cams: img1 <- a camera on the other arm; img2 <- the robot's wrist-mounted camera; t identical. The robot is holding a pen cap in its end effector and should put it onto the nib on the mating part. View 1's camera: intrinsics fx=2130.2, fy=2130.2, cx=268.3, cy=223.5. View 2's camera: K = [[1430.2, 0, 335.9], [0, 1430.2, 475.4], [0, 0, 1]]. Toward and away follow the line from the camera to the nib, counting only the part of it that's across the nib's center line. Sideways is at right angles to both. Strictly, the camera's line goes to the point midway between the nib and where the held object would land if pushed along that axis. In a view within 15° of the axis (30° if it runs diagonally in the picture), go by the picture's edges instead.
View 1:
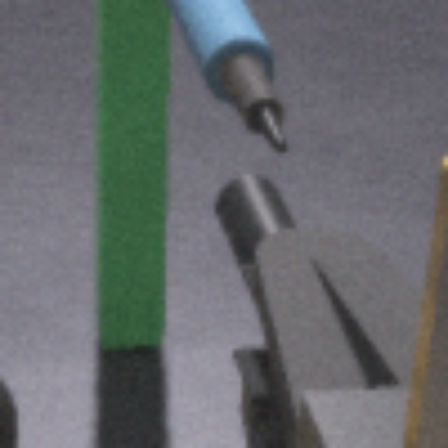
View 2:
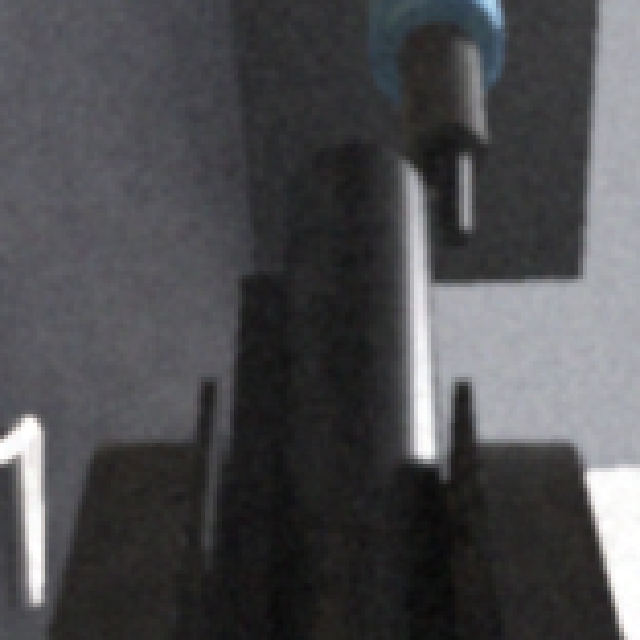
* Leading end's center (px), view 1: (247, 203)
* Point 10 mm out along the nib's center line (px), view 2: (464, 324)
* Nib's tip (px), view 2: (455, 235)
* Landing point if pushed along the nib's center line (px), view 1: (243, 194)
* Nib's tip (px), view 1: (280, 147)
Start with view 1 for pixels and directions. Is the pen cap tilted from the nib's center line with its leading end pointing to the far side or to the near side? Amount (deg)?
0°
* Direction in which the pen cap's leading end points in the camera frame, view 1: [-0.23, -0.47, 0.85]
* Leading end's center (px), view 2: (353, 201)
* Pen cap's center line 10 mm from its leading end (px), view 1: (263, 238)
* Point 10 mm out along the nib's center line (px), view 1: (297, 179)
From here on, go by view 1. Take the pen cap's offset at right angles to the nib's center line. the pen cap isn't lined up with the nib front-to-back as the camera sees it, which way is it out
back, away from the camera
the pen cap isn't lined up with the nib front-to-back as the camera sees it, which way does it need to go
forward, toward the camera
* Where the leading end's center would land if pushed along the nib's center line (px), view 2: (353, 177)
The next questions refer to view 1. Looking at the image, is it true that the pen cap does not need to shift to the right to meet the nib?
No
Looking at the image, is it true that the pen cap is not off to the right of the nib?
Yes
